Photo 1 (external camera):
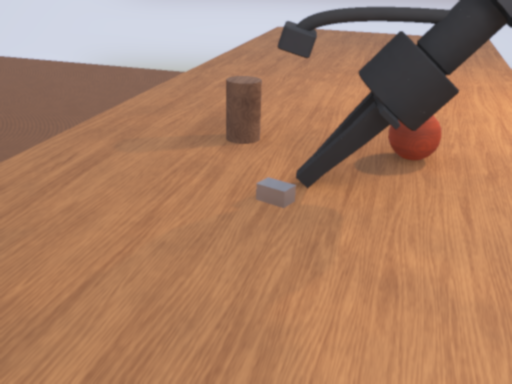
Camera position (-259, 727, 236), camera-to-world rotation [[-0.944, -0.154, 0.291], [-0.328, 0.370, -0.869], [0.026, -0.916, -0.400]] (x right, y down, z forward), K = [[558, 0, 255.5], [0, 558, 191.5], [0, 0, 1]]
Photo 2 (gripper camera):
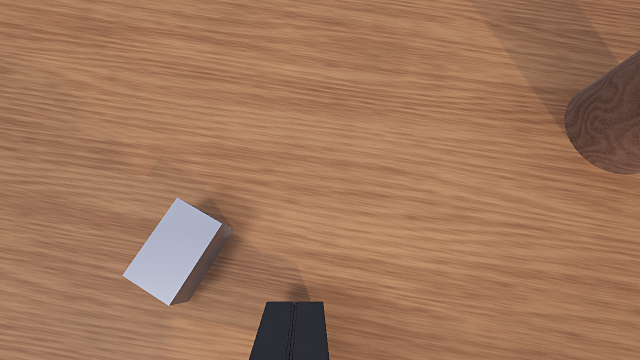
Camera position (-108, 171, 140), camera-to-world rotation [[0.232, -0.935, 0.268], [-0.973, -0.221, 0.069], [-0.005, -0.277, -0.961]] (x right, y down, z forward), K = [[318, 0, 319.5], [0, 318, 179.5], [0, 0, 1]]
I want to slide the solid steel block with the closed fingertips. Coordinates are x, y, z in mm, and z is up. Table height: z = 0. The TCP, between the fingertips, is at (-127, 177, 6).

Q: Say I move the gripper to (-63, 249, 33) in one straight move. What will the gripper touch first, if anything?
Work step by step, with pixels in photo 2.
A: Path of the gripper's tip: (295, 318) to (147, 102)
Height above the table: 6 mm to 33 mm
After 36 mm, a finger hits the solid steel block at (214, 235).
Answer: The solid steel block

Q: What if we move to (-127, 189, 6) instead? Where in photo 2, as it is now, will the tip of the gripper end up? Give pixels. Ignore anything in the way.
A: (265, 311)
